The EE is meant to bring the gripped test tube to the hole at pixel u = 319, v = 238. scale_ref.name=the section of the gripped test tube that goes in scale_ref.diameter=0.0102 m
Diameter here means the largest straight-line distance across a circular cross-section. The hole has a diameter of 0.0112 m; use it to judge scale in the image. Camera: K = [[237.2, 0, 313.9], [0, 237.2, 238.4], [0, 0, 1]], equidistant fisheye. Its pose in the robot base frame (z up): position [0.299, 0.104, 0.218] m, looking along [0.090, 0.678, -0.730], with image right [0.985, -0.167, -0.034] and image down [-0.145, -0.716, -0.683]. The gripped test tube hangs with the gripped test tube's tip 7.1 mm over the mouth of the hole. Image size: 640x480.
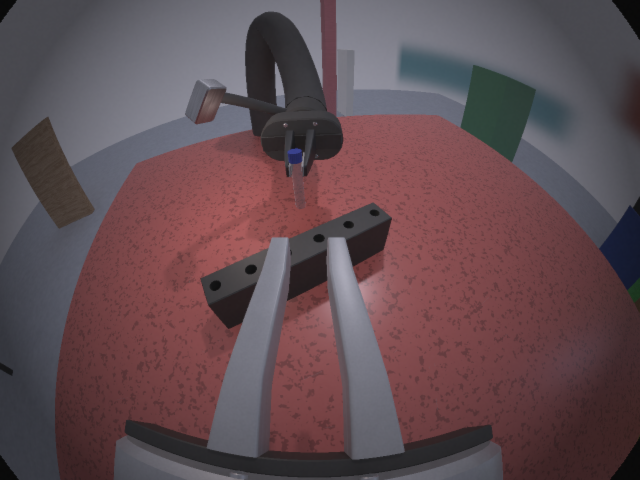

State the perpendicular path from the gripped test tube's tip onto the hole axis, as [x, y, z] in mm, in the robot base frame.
[11.5, -42.3, 0.0]
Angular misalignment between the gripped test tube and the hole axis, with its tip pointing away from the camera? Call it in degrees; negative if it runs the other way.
-3
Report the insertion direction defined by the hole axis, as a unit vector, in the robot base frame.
[0.00, 0.00, -1.00]
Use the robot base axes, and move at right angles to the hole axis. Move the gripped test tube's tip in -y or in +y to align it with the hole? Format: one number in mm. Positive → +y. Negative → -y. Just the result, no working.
-42.3
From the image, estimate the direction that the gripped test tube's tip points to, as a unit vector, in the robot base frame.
[0.02, -0.05, -1.00]
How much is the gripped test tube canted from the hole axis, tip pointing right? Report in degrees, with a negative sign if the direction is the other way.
+1
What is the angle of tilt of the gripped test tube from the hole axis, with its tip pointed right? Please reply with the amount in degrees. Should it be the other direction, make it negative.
+1
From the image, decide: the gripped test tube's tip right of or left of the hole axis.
left
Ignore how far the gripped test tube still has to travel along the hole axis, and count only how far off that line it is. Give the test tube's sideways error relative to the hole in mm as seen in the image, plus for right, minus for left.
-16.1 mm
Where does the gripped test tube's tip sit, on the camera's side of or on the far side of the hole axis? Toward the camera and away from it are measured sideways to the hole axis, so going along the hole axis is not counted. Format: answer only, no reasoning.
far side
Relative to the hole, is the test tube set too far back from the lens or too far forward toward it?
Too far back from the lens, 40.8 mm.
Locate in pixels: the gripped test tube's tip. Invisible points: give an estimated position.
[300, 206]
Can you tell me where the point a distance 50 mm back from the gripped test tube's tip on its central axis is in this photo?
[295, 163]
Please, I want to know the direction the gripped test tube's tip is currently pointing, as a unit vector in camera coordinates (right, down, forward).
[0.06, 0.72, 0.70]
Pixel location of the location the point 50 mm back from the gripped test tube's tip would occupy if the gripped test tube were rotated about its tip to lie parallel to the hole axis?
[297, 165]
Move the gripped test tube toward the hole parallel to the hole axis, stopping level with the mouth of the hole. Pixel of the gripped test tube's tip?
[301, 211]
